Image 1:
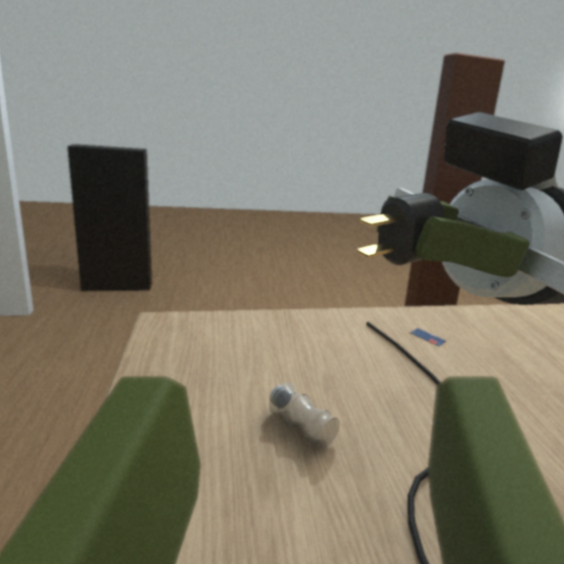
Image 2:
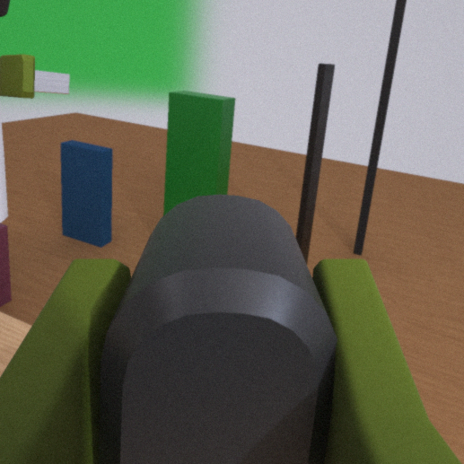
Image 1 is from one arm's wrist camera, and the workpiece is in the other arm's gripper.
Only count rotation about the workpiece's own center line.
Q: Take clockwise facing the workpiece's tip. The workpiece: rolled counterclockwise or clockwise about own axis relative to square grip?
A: counterclockwise
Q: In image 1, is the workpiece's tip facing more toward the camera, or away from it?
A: toward
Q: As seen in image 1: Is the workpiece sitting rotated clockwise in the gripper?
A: no
